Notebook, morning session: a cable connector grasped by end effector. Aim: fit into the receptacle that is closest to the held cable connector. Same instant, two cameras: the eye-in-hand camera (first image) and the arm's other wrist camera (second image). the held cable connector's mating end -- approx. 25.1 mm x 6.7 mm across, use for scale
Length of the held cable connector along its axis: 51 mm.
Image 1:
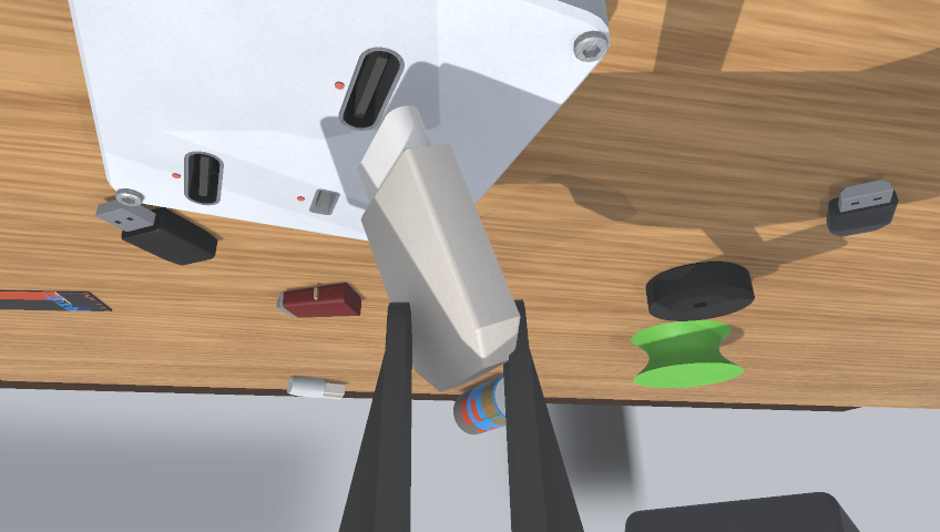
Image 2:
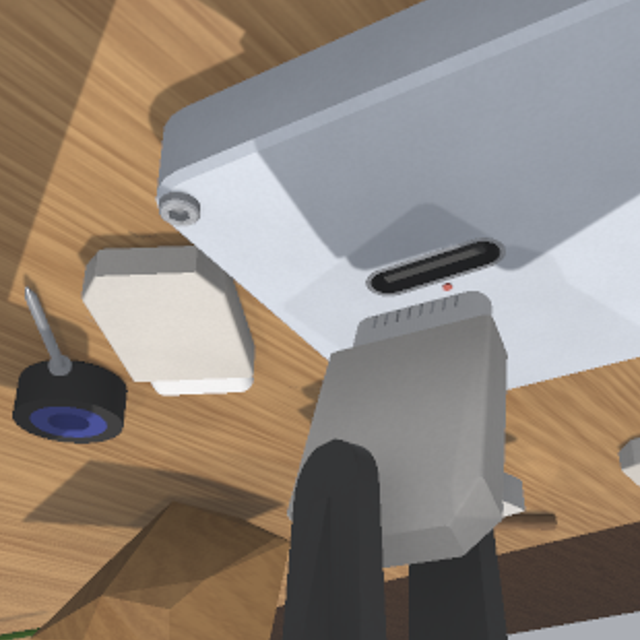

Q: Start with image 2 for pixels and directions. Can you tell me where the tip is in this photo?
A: (423, 318)
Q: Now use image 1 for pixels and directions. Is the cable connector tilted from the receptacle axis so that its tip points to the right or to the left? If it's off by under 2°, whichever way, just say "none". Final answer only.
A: left
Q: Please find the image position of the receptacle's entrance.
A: (369, 92)
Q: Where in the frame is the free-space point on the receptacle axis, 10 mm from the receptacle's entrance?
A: (367, 131)
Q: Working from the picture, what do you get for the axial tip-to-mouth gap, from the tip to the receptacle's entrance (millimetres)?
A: 12.6 mm
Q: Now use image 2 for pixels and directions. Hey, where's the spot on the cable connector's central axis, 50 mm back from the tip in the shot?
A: (387, 547)
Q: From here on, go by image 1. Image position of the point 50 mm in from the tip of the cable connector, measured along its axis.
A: (473, 372)
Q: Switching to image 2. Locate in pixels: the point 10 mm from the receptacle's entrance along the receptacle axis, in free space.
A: (437, 313)
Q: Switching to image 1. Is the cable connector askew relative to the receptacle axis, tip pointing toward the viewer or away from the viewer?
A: toward
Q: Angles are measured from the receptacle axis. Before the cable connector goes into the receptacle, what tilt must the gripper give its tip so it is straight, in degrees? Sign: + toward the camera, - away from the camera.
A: -6°
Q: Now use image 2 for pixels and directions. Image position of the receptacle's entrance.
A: (434, 268)
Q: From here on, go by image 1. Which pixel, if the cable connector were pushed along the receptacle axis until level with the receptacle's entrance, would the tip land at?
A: (387, 92)
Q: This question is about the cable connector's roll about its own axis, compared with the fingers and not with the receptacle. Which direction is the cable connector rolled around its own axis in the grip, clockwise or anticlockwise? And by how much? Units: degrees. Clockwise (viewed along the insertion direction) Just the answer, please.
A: clockwise, 27°
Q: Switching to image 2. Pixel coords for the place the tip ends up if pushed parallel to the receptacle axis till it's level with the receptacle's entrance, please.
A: (419, 260)
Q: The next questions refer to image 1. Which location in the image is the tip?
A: (385, 141)
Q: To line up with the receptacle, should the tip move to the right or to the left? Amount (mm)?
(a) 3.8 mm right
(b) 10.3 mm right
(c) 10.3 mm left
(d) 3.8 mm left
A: d
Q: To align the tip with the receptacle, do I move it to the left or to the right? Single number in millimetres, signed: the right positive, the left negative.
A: -3.8
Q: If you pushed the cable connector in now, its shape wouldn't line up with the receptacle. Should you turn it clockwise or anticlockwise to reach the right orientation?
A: Turn it anticlockwise.
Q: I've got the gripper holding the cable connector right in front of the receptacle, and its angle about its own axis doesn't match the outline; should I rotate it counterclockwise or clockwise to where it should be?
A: Rotate it 3° counterclockwise.
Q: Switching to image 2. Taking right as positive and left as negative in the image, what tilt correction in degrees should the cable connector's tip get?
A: -8°
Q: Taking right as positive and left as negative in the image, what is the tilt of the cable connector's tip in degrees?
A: 8°
